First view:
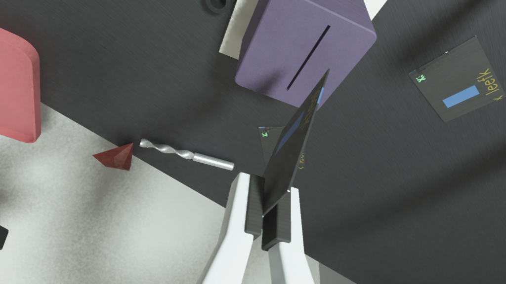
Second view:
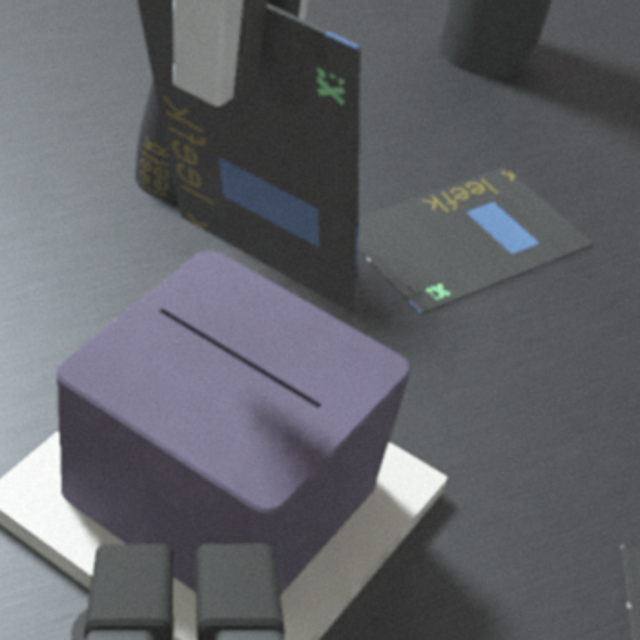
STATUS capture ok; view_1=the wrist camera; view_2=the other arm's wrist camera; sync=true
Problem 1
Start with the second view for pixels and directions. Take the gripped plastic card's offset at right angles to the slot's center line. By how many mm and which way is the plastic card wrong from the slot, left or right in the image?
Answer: 3.9 mm right
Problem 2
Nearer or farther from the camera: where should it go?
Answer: farther
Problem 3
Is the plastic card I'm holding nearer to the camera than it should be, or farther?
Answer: It's nearer than it should be.
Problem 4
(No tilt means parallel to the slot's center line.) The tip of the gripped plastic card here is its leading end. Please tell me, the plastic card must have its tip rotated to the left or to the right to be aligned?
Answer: To the left.
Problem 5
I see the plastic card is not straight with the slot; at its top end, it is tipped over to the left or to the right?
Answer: It is tipped to the left.
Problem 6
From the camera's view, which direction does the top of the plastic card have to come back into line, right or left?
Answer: Right
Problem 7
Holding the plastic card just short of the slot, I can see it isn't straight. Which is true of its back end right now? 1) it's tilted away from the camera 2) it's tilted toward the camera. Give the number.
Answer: 2
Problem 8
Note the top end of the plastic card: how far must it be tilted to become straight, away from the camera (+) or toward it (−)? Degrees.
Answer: 14°
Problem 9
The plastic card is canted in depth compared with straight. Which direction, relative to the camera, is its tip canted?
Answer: Away from the camera
